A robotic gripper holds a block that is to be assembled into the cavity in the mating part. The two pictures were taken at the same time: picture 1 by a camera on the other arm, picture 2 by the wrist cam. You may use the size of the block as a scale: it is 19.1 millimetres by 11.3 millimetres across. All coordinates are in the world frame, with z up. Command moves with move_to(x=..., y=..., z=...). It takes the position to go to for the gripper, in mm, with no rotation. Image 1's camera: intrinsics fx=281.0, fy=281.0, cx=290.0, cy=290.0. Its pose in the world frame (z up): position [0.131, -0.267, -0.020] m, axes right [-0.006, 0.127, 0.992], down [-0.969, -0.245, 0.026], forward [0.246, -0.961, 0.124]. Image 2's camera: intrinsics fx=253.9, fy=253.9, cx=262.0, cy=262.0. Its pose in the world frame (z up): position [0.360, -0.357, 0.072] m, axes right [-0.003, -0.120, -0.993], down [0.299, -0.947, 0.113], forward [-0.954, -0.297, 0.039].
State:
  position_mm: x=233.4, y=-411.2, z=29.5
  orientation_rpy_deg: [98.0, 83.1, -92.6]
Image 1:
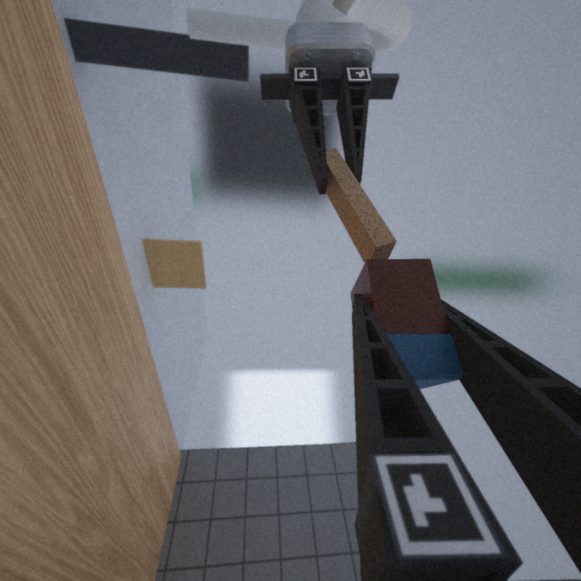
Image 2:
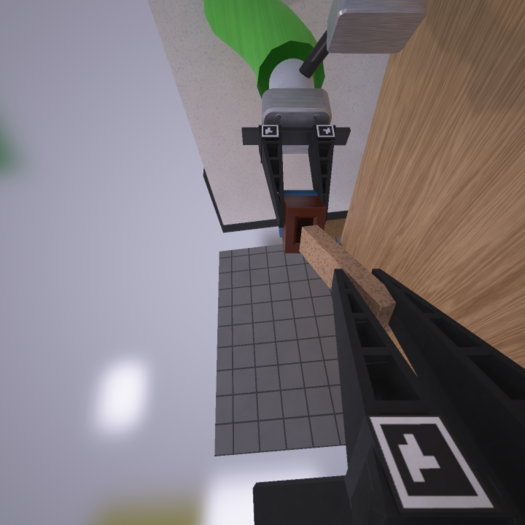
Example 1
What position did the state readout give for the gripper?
x=233.4, y=-411.2, z=29.5
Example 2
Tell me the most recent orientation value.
[98.0, 83.1, -92.6]
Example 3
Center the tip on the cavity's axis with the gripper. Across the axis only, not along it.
move_to(x=233.4, y=-411.2, z=29.6)
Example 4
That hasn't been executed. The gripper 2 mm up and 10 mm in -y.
move_to(x=233.4, y=-421.2, z=31.5)
